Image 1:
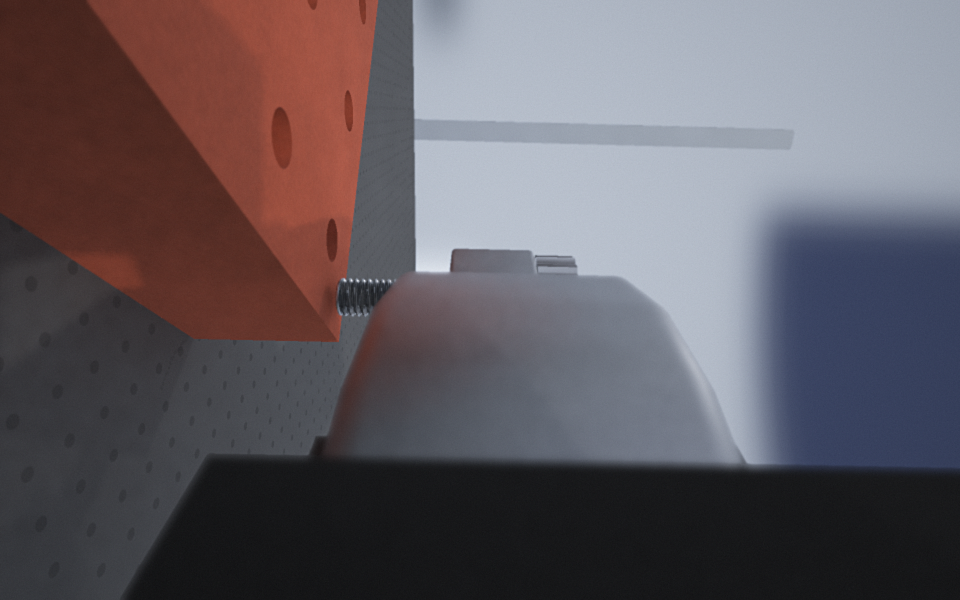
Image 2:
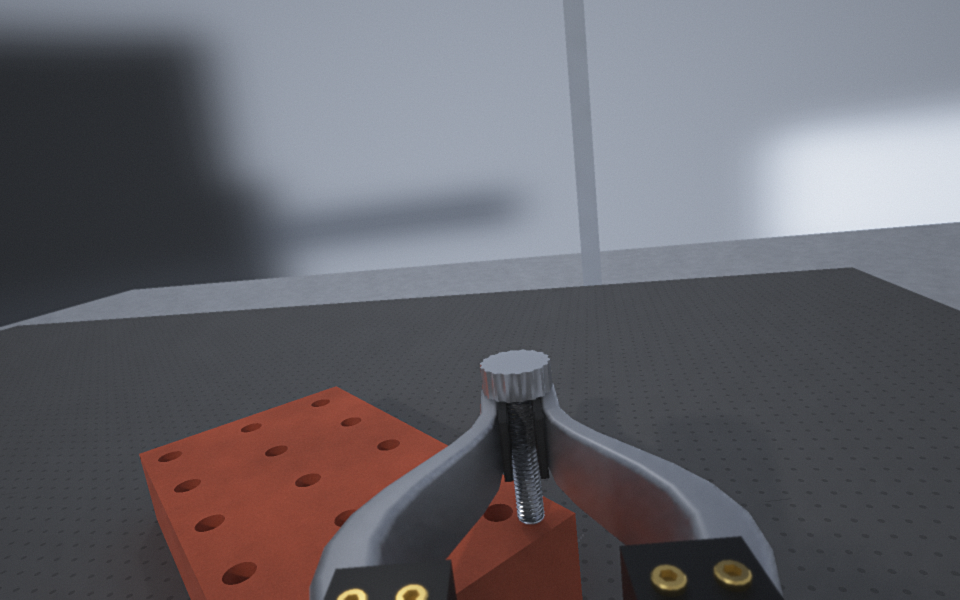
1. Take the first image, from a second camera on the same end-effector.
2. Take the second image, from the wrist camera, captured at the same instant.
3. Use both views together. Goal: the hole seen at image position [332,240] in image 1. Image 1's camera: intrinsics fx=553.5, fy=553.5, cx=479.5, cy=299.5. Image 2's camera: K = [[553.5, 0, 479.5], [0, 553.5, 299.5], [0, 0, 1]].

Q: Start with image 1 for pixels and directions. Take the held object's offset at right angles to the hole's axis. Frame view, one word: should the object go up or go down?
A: up
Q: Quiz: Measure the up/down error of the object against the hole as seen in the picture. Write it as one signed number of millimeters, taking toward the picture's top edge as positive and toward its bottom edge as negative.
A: -11.8 mm
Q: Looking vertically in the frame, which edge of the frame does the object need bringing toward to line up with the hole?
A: The top edge
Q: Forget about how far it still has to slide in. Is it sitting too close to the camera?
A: Yes
